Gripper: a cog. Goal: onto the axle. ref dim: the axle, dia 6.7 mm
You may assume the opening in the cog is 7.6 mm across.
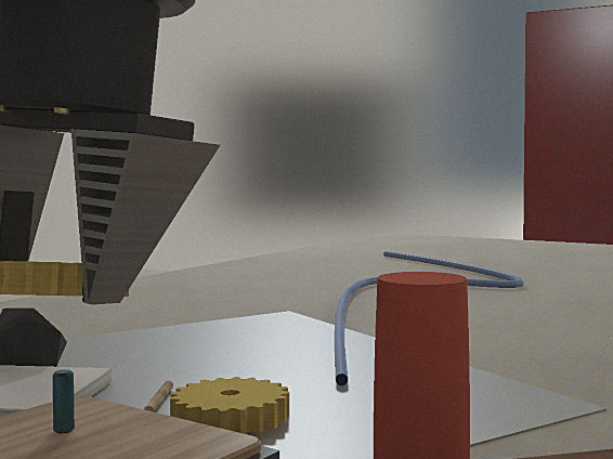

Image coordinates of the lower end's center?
[54, 295]

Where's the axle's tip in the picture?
[63, 371]

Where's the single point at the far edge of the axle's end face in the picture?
[62, 369]

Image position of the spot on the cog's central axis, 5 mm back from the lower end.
[55, 279]

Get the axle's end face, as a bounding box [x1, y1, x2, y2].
[54, 369, 71, 373]

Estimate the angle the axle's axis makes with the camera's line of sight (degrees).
76 deg

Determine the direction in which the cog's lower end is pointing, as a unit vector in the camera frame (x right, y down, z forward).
[-0.02, 0.99, -0.13]

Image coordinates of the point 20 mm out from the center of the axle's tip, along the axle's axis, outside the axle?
[62, 311]

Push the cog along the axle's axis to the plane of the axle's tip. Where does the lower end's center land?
[55, 372]

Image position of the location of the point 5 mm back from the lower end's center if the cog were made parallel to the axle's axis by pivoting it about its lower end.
[53, 279]

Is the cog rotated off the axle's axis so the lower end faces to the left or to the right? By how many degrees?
Left, 4 deg

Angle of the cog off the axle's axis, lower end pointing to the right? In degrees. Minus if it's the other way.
-4

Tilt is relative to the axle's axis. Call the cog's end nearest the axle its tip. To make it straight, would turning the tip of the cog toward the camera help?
No

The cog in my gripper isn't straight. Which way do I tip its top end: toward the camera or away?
Toward the camera.
